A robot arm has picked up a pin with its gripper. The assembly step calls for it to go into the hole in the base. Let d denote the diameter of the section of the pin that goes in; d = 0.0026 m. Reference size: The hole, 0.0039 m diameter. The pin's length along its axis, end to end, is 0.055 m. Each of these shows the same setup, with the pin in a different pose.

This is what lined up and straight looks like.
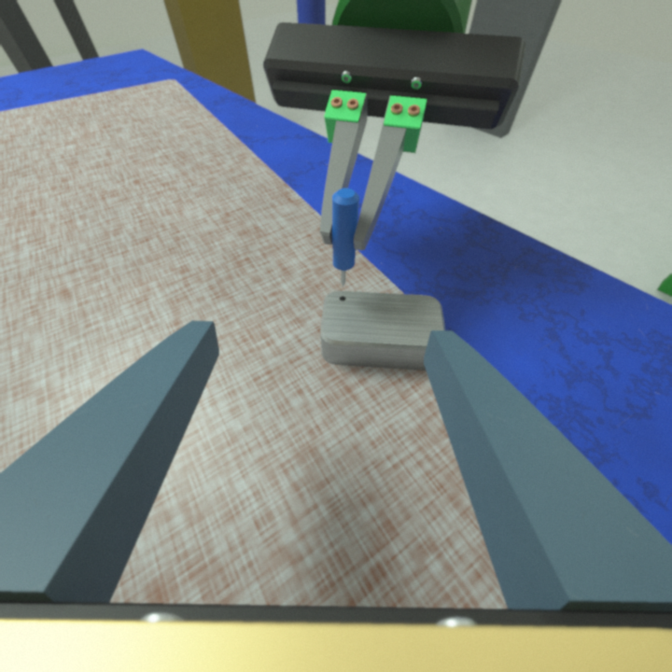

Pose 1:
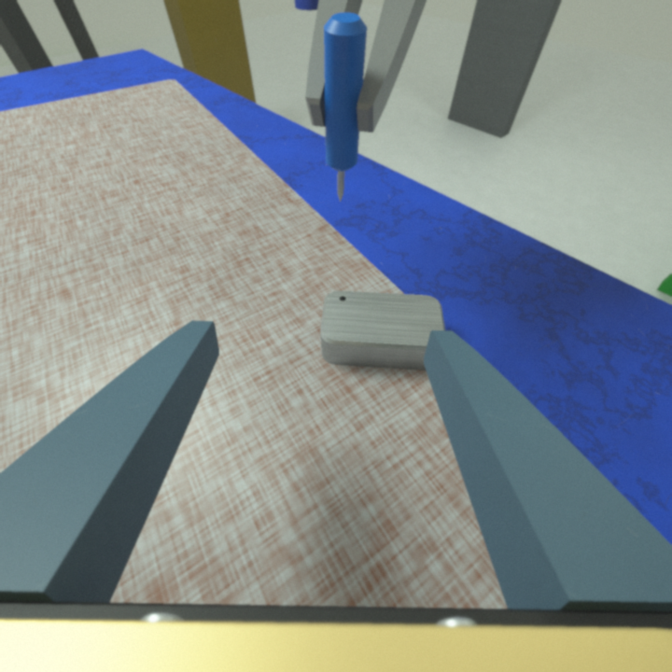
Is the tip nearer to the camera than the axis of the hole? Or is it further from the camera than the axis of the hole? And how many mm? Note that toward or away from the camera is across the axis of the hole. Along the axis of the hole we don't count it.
6.4 mm nearer

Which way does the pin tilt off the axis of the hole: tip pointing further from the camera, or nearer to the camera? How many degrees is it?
5° further
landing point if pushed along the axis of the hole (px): (338, 306)
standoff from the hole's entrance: 65.1 mm

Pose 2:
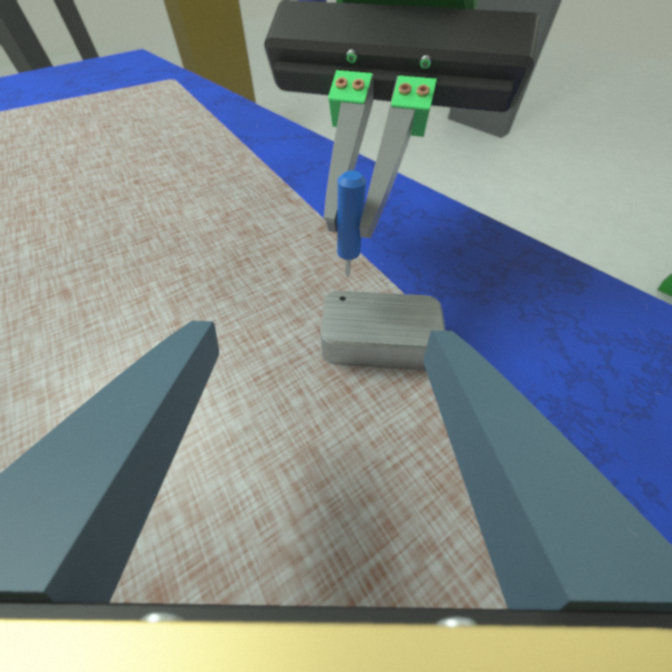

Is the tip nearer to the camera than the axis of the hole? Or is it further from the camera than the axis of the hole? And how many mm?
1.6 mm nearer

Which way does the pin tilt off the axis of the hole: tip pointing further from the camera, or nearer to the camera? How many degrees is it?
0°
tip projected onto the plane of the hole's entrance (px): (346, 300)
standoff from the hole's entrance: 18.0 mm

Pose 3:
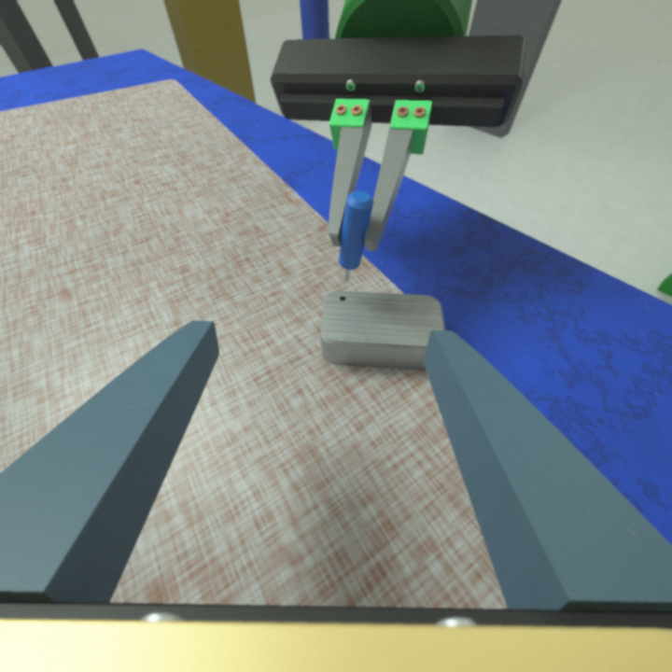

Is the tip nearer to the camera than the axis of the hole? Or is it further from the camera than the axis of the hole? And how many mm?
2.7 mm further

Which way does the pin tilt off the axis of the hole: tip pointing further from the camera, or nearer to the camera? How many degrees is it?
4° further
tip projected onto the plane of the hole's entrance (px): (345, 295)
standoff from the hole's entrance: 9.4 mm

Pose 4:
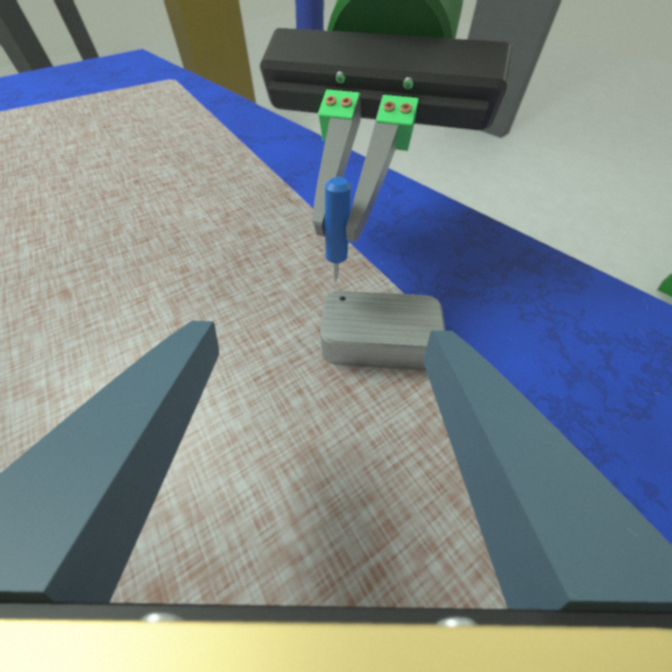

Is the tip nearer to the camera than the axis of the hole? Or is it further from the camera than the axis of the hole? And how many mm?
0.6 mm further

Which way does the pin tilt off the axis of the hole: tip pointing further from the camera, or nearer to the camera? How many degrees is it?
4° nearer
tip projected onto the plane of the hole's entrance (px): (335, 297)
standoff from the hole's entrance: 12.6 mm

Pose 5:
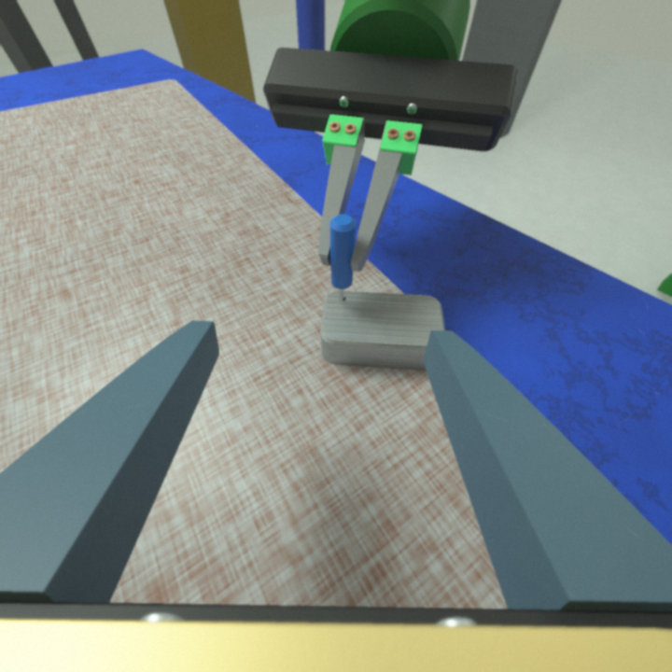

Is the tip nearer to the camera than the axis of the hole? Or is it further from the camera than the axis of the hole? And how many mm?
3.4 mm nearer

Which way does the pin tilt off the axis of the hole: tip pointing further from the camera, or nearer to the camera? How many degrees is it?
2° further
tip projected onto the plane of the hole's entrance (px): (341, 302)
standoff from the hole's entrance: 0.8 mm

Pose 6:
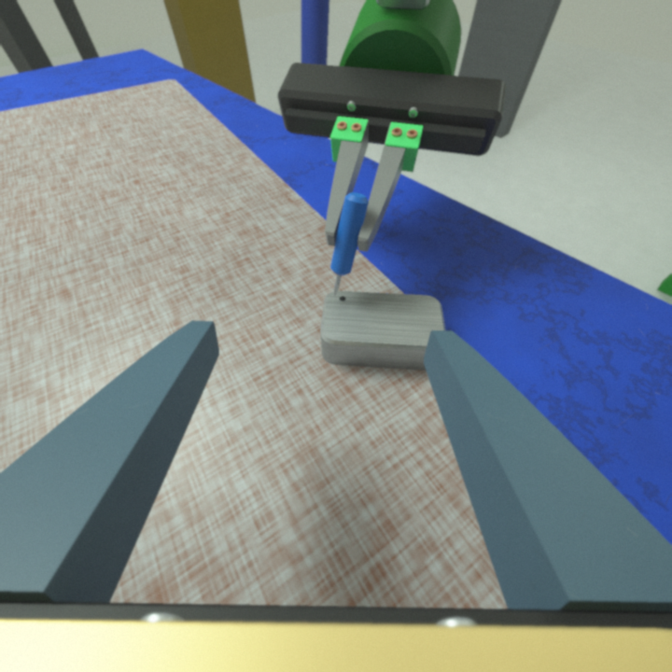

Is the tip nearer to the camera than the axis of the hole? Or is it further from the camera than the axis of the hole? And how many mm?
2.0 mm nearer

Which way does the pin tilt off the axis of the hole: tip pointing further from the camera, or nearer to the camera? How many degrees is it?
18° nearer
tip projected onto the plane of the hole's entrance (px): (334, 301)
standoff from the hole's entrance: 3.7 mm

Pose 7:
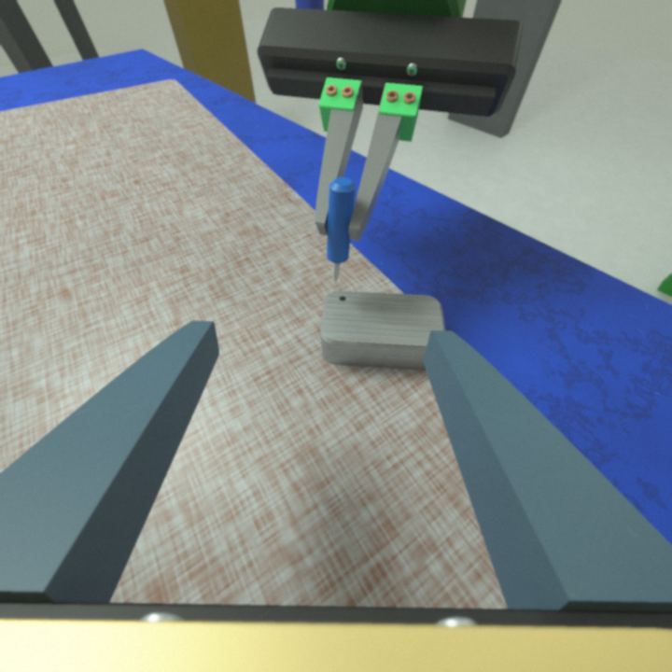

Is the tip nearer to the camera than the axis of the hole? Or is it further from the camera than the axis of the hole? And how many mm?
1.1 mm further

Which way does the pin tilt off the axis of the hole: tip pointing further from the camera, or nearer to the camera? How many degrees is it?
4° nearer
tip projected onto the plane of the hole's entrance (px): (335, 296)
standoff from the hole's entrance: 11.9 mm
